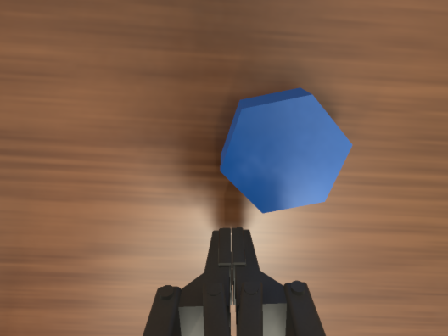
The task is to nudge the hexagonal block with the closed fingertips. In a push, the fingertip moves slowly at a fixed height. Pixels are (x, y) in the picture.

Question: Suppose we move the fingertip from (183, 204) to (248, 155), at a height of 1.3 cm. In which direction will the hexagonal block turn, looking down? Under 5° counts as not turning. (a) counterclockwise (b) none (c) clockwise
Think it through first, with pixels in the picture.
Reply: In the picture, it goes mostly right.
The center of mass is at (281, 150).
The push's line passes above the center of mass.
Pushing right, above the center of mass, turns it clockwise.
Answer: c
